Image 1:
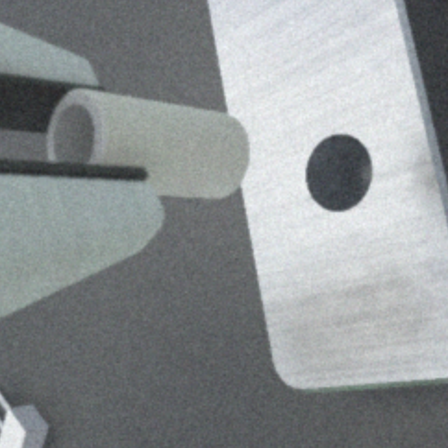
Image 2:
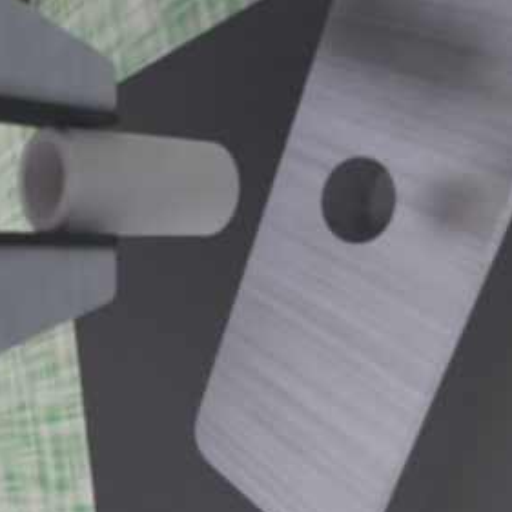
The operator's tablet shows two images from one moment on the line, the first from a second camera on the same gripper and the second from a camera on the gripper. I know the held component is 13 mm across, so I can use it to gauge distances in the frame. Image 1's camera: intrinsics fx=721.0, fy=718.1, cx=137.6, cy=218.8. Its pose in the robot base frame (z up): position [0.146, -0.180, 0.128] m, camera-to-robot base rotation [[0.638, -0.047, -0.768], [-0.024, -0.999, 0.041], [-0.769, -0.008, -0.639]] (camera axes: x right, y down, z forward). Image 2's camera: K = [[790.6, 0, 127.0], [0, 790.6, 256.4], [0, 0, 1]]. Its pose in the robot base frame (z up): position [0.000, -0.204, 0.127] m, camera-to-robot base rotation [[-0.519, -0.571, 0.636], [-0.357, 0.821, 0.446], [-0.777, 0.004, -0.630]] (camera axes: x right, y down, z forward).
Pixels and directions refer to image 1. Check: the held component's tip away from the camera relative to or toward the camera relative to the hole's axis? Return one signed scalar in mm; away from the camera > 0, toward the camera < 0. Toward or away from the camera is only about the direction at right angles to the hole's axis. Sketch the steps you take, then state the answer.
Image 1: leading end at [217, 155], hole at [337, 172]
Image 2: leading end at [205, 188], hole at [357, 200]
Let g be the gap along the axis, d the offset away from image 1's camera, and s the offset downward in image 1
s ≈ -1.1 mm
In image 1 it looks 17.7 mm out along the axis: 0.57 g + 0.82 d + 0.01 s = 17.7
In image 2 it looks 20.5 mm out along the axis: 0.57 g - 0.64 d - 0.51 s = 20.5
Solving: g = 33.3 mm, d = -1.5 mm
=> -1.5
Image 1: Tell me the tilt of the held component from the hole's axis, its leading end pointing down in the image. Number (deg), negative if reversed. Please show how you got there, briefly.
Leading end at [217, 155]
20 mm back along its center line: [113, 144]
If it were straight, that would be at [113, 146]
The difference has a component of 2.4 px up in the image
At about 7.5 px/mm, that's 2.4 / 7.5 = 0.3 mm
Its back end leans asin(0.3 / 20) = 1° that way, so its leading end points down in the image
=> +1
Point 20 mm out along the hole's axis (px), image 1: [265, 166]
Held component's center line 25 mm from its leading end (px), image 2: [54, 180]
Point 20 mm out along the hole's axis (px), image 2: [276, 194]
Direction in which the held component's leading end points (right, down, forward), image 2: [0.79, -0.01, 0.62]
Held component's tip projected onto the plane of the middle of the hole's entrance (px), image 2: [347, 198]
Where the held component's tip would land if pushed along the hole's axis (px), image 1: [345, 167]
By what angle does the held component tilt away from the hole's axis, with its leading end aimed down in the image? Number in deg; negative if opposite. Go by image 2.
-1
